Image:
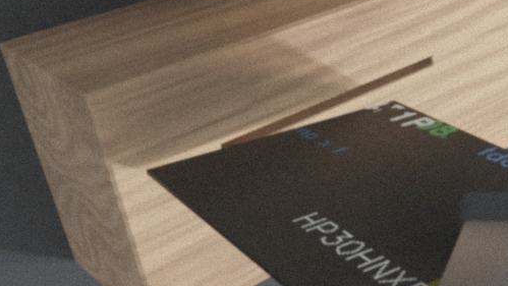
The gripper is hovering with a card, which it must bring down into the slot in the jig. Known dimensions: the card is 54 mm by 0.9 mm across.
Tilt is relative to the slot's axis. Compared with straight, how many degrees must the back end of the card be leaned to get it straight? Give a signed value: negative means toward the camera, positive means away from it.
+5°
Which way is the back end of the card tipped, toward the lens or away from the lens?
Toward the lens
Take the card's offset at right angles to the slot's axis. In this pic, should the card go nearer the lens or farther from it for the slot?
Farther
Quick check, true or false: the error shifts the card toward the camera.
True
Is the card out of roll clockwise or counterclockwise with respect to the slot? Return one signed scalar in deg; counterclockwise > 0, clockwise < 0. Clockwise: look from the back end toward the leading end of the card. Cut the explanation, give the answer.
-5
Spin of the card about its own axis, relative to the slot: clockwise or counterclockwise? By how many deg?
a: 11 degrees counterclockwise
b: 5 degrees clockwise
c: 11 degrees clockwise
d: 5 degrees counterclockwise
b
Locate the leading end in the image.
[281, 133]
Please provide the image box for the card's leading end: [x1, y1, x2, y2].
[153, 101, 388, 171]
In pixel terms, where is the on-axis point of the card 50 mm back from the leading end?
[438, 223]
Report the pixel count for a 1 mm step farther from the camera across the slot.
3.7
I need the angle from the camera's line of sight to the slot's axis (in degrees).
41 degrees
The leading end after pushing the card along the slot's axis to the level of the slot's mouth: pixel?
[269, 127]
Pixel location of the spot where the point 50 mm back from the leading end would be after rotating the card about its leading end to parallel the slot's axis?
[459, 221]
